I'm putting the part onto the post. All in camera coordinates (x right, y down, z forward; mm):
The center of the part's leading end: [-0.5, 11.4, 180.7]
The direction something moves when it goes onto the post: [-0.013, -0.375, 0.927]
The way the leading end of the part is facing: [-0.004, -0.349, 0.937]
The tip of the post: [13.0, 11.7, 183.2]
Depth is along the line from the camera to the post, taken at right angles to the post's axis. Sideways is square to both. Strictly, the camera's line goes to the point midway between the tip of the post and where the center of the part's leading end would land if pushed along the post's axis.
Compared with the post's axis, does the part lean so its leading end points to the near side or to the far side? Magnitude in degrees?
Far side, 2°

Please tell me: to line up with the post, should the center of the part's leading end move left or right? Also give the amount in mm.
Right, 13 mm

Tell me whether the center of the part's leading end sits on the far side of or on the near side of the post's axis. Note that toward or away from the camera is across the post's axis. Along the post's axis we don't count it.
Near side
